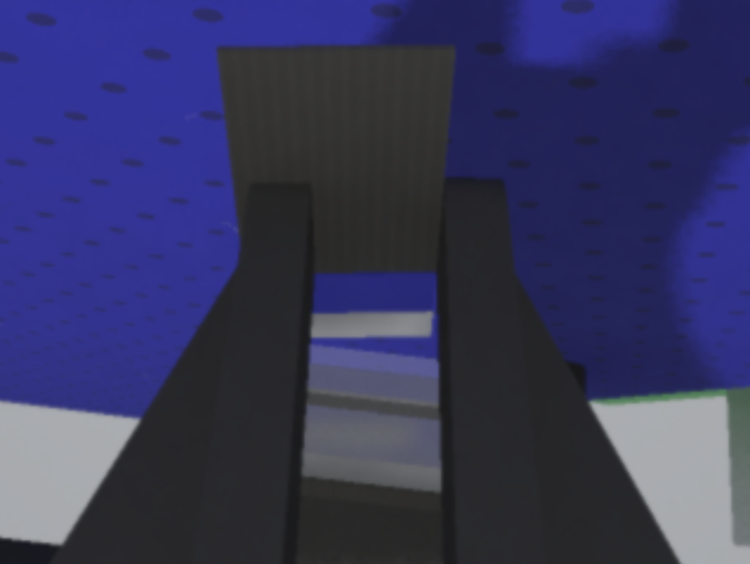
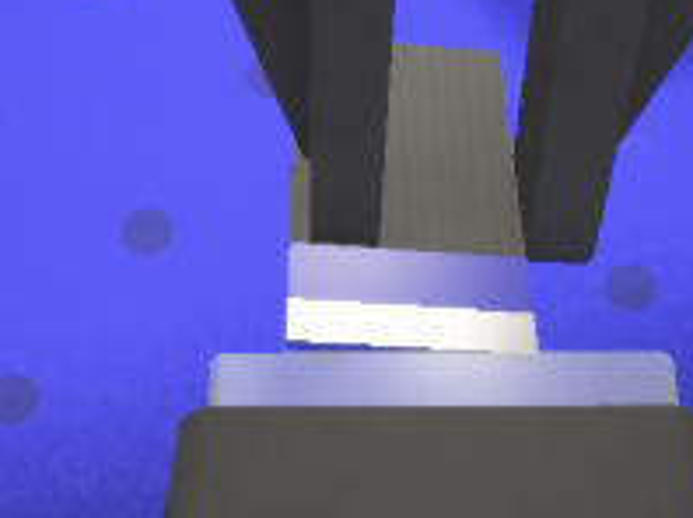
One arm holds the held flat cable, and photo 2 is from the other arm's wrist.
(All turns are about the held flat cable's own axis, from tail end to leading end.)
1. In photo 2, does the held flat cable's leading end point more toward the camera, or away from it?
Toward
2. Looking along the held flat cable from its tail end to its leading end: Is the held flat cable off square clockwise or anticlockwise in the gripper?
Anticlockwise
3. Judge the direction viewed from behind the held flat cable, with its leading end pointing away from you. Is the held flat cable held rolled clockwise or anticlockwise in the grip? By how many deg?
2 degrees anticlockwise
